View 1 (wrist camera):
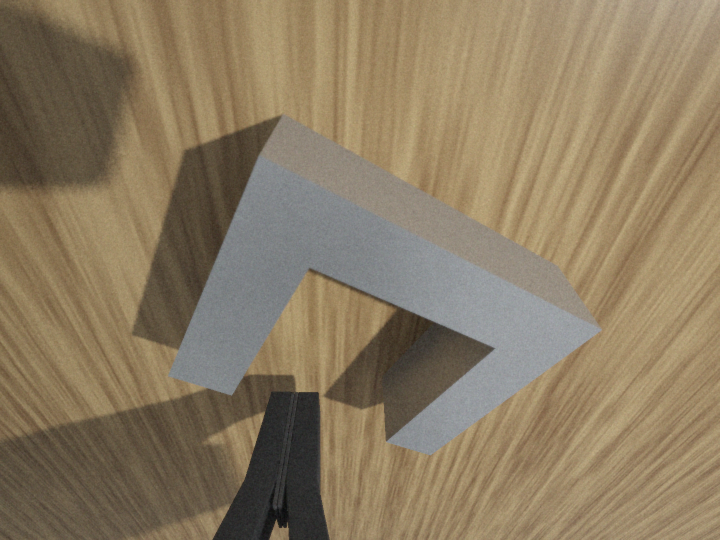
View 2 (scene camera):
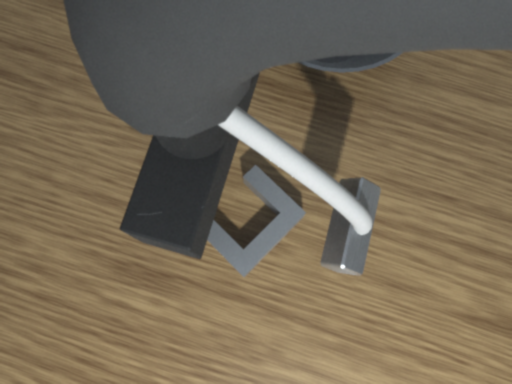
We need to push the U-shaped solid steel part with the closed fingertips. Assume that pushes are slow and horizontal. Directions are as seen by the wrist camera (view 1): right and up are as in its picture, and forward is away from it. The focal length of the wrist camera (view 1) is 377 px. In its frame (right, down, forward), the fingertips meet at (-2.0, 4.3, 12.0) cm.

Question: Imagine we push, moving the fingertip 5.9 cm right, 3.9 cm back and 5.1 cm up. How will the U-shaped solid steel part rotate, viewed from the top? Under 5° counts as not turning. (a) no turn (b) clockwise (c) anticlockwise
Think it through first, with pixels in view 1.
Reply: The push goes from (296, 404) to (540, 232).
In view 1, it goes mostly right.
The center of mass is at (384, 302).
The push's line passes below the center of mass.
Pushing right, below the center of mass, turns it counterclockwise.
Answer: c

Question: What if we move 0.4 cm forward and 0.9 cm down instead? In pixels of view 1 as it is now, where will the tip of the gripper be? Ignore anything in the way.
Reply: (298, 427)

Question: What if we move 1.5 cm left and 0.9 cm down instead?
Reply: (251, 433)
